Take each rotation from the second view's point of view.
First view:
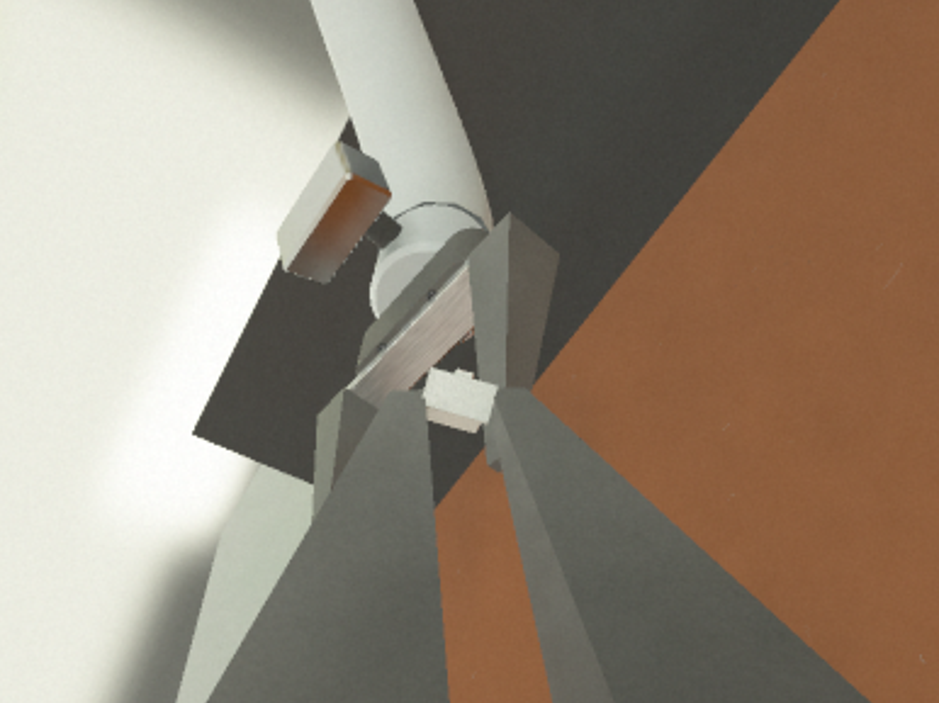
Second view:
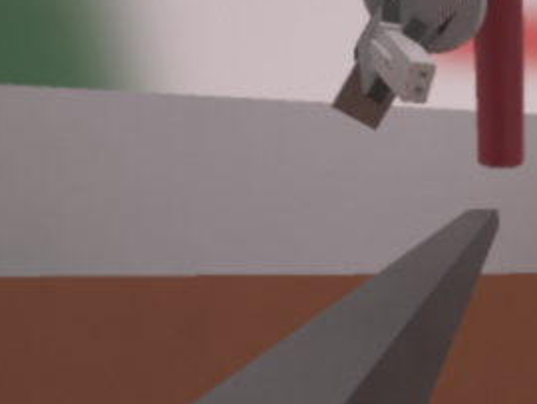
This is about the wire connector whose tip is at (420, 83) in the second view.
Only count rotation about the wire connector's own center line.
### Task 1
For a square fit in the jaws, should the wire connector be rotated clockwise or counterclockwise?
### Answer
Clockwise
